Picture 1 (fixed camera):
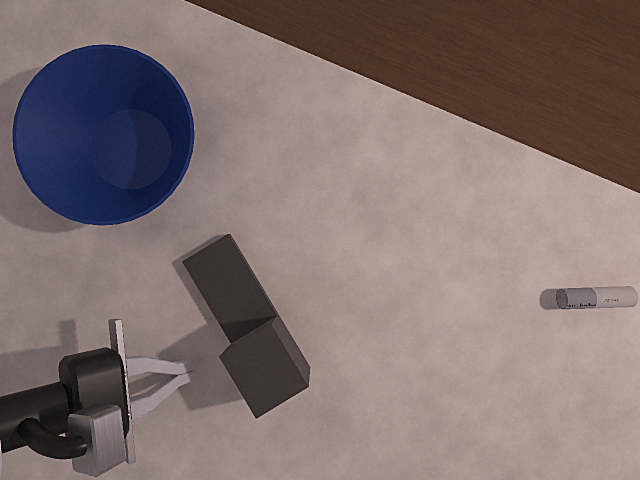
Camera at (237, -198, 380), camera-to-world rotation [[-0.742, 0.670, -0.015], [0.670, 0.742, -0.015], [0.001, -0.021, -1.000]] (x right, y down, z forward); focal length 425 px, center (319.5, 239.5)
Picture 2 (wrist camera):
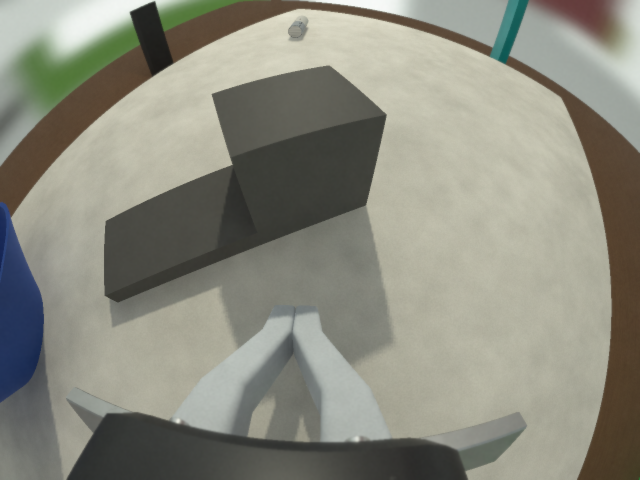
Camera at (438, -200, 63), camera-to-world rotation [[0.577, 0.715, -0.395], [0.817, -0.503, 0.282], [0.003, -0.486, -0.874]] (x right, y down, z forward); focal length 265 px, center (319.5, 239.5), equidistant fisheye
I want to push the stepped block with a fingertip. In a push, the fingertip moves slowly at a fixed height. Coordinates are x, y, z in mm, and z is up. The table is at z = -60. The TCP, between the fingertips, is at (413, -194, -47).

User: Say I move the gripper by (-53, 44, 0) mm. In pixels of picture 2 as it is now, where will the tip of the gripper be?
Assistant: (311, 191)

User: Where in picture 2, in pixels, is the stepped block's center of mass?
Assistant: (263, 169)

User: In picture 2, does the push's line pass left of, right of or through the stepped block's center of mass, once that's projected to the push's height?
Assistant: Right of it

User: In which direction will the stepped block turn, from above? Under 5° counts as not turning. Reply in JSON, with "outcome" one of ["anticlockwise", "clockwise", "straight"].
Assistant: {"outcome": "anticlockwise"}

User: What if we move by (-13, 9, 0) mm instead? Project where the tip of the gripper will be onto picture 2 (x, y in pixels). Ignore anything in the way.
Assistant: (298, 284)

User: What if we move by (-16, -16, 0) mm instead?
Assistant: (245, 309)

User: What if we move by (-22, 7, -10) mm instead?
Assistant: (284, 278)
